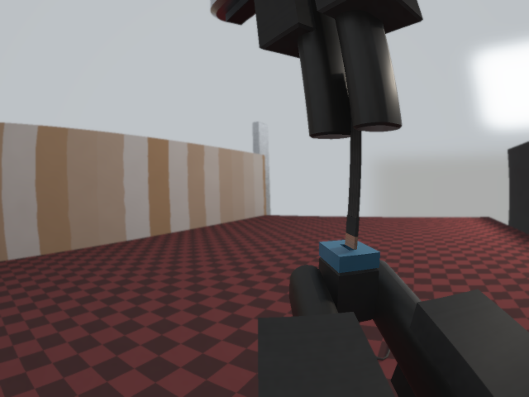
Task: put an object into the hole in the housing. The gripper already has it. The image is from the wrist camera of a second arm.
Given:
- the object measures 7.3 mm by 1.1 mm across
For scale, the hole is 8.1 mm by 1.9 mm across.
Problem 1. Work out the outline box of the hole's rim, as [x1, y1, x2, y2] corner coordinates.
[340, 243, 355, 250]

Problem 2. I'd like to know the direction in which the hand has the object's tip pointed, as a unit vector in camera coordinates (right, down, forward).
[-0.03, 1.00, 0.06]

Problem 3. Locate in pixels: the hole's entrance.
[347, 246]

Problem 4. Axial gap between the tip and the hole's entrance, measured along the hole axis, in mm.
0.5 mm

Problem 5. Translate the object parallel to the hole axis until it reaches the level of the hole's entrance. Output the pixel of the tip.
[350, 248]

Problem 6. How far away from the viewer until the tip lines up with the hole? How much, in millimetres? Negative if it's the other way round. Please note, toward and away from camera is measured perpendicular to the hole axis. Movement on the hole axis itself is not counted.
1.9

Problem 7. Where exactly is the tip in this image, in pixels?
[350, 246]

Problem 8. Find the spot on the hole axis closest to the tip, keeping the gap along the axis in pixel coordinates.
[347, 245]

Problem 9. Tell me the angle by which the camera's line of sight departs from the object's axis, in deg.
77

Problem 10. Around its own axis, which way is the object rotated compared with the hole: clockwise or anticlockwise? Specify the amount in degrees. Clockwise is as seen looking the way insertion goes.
0°

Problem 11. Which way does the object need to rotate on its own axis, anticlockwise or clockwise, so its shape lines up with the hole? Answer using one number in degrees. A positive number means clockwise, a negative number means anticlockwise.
0

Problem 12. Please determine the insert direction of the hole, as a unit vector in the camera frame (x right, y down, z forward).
[0.03, 1.00, 0.07]

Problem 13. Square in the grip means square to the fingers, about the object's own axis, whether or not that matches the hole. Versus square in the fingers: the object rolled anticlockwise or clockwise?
Clockwise

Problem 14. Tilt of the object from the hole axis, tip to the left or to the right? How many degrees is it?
3° left

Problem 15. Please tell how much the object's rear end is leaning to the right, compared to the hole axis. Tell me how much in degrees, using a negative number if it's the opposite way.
3
